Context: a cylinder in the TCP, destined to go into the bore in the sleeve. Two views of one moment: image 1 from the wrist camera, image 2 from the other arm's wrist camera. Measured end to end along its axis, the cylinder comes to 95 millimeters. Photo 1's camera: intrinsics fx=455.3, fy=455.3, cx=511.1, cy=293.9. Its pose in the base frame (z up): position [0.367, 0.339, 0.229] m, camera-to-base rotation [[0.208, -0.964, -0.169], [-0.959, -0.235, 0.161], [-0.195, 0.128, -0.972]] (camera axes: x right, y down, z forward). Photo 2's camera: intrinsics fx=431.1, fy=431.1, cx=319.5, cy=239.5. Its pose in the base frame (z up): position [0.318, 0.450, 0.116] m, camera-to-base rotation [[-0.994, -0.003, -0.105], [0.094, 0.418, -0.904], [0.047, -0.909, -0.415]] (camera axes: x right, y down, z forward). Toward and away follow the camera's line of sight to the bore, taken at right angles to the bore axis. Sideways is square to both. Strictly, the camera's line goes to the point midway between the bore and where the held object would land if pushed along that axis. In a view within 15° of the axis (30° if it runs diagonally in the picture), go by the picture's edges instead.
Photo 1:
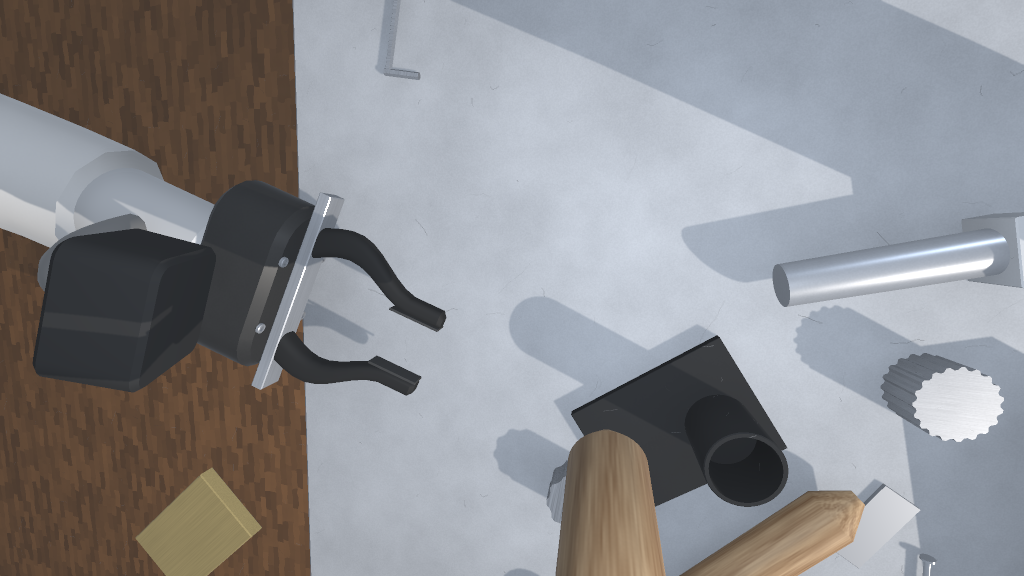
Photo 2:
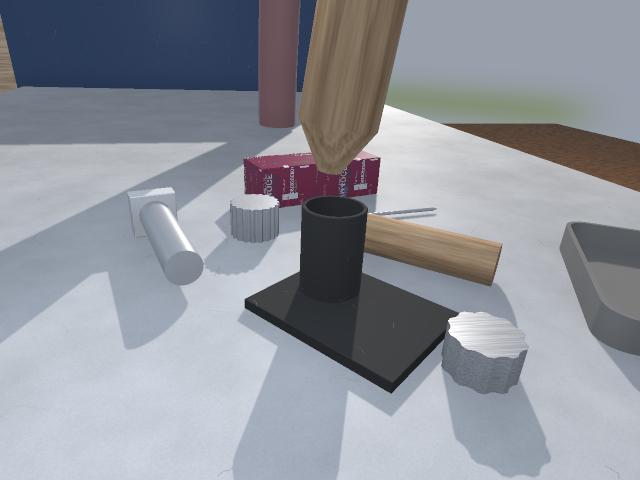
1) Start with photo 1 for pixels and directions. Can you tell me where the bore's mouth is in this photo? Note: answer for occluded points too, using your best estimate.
(745, 470)
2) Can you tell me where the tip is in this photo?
(606, 438)
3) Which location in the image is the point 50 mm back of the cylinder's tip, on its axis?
(609, 562)
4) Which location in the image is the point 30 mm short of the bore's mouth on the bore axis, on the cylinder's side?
(773, 517)
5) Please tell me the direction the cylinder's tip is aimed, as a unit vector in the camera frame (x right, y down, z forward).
[0.18, -0.27, 0.94]
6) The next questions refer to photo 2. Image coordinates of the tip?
(328, 171)
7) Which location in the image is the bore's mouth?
(334, 206)
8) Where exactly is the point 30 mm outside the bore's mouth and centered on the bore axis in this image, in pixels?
(339, 140)
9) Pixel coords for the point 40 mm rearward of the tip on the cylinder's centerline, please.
(356, 29)
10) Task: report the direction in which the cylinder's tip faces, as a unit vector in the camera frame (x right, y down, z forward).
[-0.18, 0.91, 0.36]
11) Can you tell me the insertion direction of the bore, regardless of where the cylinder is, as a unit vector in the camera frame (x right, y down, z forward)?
[-0.05, 0.91, 0.42]
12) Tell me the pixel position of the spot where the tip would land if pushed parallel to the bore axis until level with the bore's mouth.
(323, 264)
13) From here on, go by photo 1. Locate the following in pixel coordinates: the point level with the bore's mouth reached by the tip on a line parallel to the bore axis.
(606, 403)
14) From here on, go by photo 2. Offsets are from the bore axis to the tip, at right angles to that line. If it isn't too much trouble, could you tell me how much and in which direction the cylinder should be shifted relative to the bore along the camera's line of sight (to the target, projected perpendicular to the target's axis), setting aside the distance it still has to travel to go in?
58.2 mm away from the camera
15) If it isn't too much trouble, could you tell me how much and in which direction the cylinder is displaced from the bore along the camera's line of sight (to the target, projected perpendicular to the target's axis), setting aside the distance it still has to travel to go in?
58.2 mm toward the camera
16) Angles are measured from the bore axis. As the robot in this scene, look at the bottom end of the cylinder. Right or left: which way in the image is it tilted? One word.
left
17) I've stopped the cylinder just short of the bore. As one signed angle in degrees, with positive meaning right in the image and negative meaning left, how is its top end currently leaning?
8°
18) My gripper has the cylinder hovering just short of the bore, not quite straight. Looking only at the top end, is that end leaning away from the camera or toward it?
Away from the camera.
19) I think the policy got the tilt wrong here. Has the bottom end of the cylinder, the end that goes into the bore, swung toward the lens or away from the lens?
toward
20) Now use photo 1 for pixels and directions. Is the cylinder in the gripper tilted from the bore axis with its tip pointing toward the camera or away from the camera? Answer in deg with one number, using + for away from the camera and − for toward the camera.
-8
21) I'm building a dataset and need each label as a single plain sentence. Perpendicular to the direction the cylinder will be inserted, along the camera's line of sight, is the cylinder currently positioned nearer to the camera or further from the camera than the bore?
It is positioned nearer to the camera.
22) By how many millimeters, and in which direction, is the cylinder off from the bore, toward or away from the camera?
40.3 mm toward the camera
